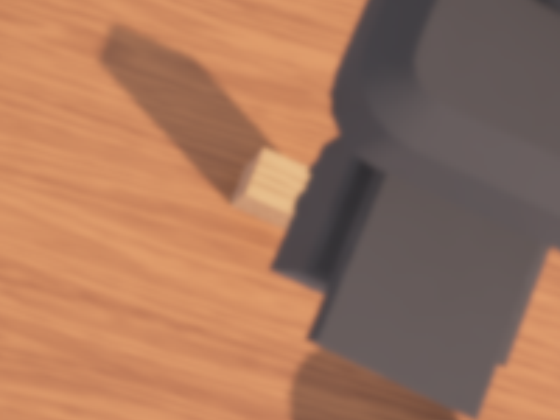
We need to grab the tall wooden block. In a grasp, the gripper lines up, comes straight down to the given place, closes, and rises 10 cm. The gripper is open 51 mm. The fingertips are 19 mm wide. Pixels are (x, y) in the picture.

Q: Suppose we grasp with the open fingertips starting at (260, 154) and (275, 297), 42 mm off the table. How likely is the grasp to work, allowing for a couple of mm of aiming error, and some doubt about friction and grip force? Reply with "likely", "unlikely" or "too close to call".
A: too close to call
